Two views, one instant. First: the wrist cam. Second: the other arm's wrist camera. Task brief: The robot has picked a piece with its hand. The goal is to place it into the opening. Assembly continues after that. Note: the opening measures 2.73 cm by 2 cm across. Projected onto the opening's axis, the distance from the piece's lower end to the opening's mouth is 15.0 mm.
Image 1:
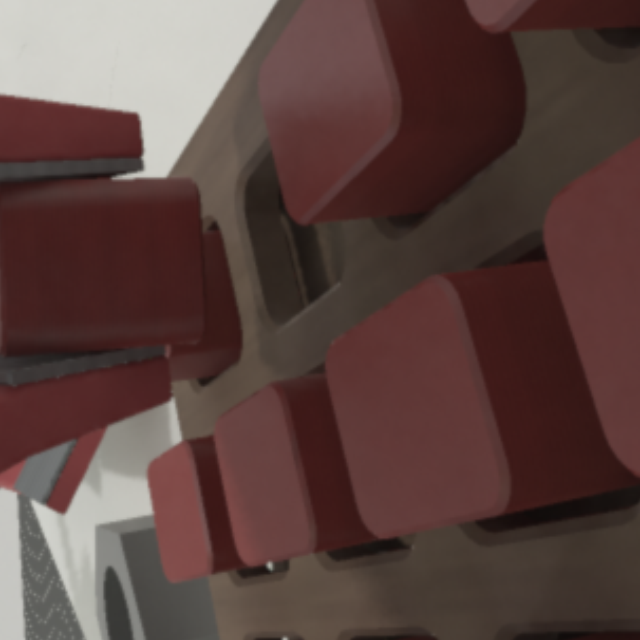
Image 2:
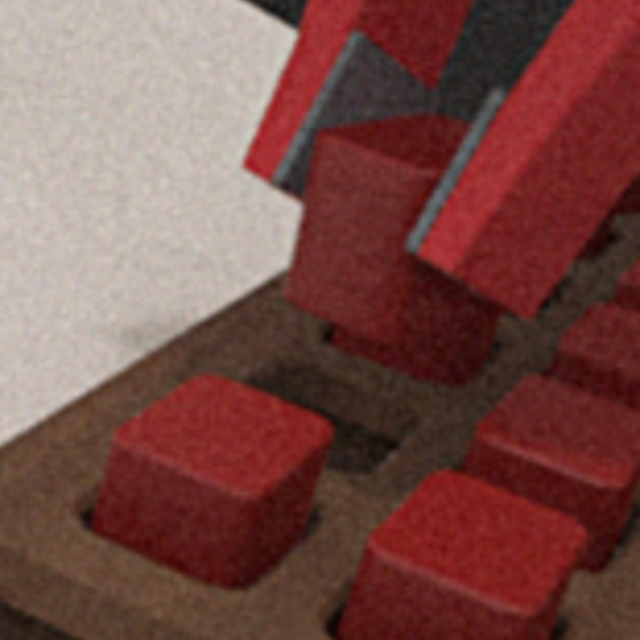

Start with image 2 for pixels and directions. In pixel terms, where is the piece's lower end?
[390, 306]
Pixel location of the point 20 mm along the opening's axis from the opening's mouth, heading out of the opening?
[369, 262]
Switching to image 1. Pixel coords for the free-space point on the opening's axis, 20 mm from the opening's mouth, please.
[120, 242]
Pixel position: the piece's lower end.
[173, 261]
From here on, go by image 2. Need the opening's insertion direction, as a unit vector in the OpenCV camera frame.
[-0.18, 0.87, 0.46]
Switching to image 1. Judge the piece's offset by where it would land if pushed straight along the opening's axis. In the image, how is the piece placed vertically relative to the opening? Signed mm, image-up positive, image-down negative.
-2.7 mm
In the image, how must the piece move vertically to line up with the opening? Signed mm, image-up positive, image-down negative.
+2.7 mm
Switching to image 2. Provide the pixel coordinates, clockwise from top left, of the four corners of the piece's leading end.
[276, 298], [394, 269], [502, 314], [387, 348]
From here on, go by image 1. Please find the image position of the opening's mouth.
[283, 224]
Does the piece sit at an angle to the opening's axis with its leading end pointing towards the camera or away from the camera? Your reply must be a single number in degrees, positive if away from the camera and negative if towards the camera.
-1
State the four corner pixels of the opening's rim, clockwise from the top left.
[305, 97], [349, 269], [264, 336], [232, 190]
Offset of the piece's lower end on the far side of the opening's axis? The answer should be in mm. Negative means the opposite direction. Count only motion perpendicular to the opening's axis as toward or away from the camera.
-3.1
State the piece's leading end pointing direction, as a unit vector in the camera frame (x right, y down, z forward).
[0.95, -0.03, 0.31]
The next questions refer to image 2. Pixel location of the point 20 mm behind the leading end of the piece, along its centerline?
[430, 144]
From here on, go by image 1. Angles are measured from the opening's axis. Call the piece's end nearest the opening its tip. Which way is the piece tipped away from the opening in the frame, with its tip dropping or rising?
dropping
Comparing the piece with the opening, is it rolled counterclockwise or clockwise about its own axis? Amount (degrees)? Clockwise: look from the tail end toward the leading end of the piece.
clockwise, 17 degrees
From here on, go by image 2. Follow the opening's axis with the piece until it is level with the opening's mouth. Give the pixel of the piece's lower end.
[356, 417]
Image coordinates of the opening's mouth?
[323, 412]
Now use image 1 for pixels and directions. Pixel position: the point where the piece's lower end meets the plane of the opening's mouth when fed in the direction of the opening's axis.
[296, 247]
